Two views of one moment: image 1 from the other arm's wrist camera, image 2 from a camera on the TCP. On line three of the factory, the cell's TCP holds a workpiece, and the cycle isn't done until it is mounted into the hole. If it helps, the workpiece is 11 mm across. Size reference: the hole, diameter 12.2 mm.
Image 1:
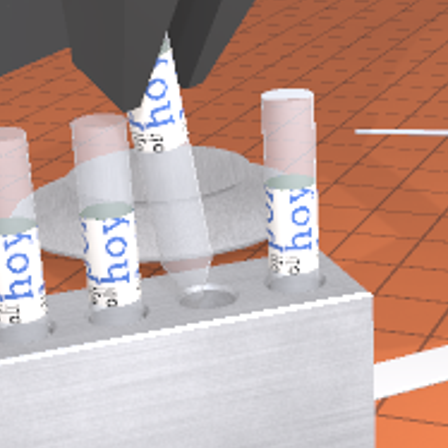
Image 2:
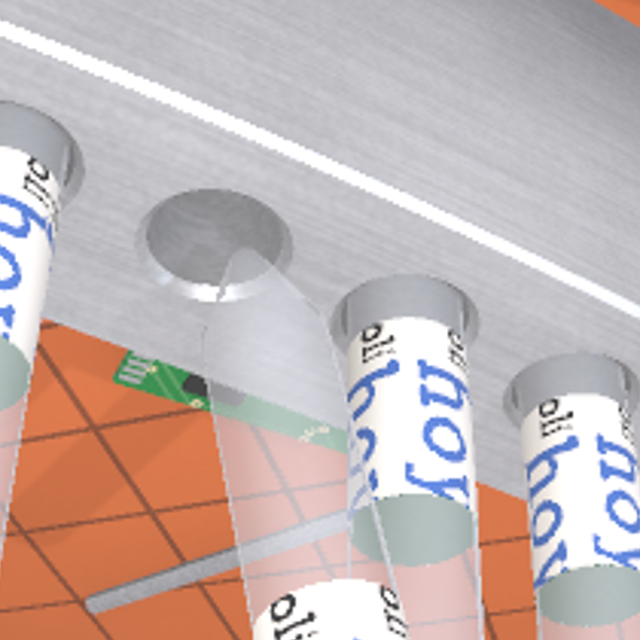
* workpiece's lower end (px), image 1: (195,297)
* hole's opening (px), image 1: (207,296)
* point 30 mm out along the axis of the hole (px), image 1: (198,164)
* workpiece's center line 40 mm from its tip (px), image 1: (159,131)
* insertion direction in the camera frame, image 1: [0.05, 0.92, 0.40]
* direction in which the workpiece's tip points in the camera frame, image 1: [0.16, 0.83, 0.54]
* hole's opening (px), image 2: (213,247)
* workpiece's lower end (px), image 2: (244,259)
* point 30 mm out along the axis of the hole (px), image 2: (193,529)
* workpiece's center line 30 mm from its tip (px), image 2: (307,532)
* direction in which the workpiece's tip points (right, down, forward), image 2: [-0.10, -0.78, 0.61]
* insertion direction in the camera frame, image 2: [0.09, -0.81, 0.58]
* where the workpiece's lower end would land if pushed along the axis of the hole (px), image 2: (245,256)
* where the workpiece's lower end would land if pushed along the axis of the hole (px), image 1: (195,299)
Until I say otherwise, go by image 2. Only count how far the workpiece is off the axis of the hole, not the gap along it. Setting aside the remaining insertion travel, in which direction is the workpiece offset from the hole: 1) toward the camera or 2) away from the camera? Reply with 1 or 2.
2
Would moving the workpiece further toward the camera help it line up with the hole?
Yes
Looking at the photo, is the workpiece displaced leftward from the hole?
No
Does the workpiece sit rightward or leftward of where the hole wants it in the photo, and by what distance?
Rightward, 2.8 mm
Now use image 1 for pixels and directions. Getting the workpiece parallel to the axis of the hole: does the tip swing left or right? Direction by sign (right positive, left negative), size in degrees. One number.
-7
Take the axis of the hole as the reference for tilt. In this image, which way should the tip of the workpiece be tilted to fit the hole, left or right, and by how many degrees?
Left, 7 degrees
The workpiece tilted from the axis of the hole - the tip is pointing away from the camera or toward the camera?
away
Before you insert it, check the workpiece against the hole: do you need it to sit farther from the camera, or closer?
Farther
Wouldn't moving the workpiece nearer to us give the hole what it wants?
No
